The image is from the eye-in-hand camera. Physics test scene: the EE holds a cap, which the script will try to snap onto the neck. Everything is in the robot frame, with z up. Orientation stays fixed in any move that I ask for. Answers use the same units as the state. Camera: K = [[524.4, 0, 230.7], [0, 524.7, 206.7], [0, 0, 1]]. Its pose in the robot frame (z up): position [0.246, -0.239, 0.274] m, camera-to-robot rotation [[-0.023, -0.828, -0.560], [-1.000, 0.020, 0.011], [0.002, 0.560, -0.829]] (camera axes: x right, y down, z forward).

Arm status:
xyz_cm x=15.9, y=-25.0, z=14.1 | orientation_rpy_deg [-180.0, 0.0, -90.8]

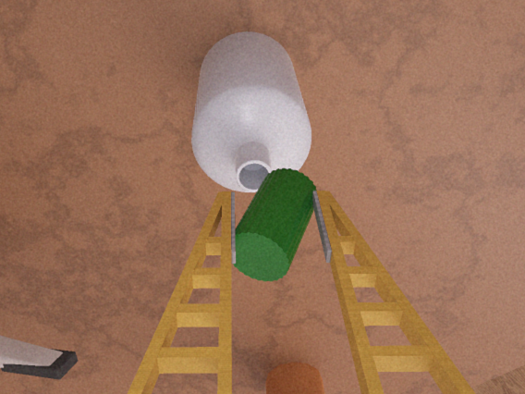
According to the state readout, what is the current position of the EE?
x=15.9, y=-25.0, z=14.1
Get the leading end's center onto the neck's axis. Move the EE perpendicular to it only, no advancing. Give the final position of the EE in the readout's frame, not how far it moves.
x=14.6, y=-24.0, z=14.1
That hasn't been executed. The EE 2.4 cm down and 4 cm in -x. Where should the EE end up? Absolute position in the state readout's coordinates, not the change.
x=11.9, y=-25.0, z=11.7
